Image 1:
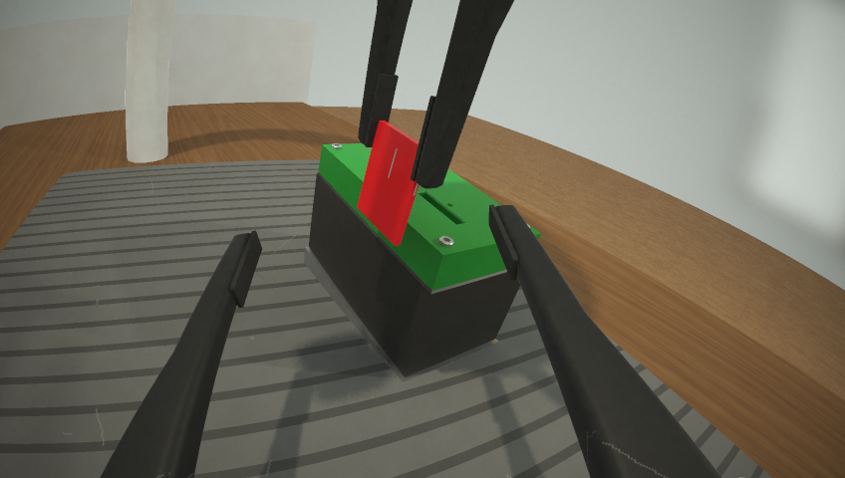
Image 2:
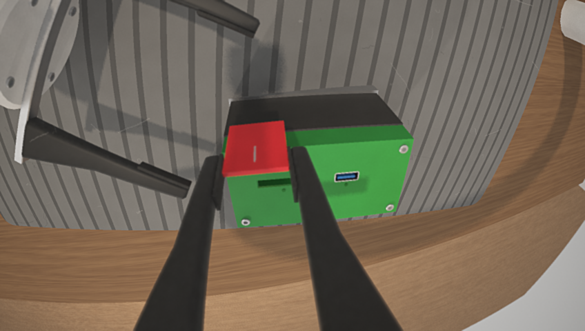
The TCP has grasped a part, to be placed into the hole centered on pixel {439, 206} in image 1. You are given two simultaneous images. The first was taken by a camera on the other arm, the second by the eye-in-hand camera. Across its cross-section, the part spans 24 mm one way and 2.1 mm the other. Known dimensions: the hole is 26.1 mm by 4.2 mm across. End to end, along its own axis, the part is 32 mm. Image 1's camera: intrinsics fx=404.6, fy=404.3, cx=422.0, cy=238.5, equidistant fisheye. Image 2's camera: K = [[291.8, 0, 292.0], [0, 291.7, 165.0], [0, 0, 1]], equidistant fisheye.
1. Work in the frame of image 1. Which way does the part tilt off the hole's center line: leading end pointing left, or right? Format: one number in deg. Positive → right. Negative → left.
-3
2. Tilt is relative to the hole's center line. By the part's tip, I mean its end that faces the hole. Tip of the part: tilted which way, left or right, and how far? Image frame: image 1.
3° to the left
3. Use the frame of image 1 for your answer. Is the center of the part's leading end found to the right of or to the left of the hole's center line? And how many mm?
left, 20 mm
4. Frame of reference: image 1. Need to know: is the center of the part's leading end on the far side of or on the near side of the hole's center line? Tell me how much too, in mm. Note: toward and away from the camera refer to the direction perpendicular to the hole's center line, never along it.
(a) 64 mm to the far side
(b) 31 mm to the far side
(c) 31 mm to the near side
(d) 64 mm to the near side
c
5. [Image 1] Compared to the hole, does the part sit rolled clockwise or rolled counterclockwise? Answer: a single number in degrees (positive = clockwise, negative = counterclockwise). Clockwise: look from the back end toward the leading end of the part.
-2
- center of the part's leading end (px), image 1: (377, 225)
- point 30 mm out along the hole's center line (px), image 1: (459, 135)
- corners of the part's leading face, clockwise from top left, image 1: (356, 208), (361, 207), (400, 245), (394, 246)
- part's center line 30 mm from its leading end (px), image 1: (401, 139)
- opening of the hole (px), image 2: (283, 182)
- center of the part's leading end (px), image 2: (256, 125)
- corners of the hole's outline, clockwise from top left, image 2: (257, 181), (308, 177), (308, 183), (258, 187)
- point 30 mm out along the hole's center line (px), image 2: (288, 224)
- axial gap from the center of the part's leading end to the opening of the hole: 2 mm
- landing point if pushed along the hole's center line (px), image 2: (256, 122)
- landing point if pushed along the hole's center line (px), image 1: (376, 231)
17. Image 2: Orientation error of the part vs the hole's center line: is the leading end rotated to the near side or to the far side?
near side
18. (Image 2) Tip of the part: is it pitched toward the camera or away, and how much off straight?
Toward, 3°
